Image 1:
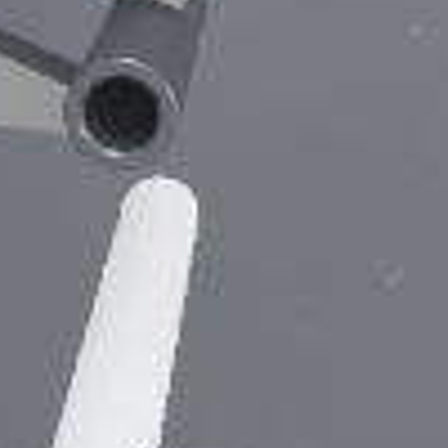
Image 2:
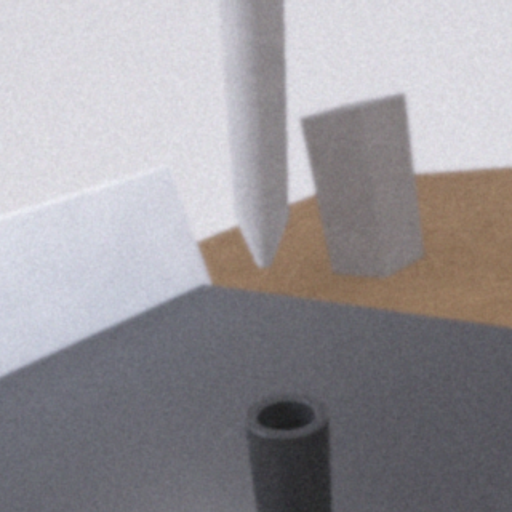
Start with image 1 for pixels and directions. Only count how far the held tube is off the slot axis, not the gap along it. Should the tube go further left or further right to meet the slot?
left

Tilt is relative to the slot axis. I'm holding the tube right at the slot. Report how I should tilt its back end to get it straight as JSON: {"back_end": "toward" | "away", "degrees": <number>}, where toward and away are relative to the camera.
{"back_end": "toward", "degrees": 3}
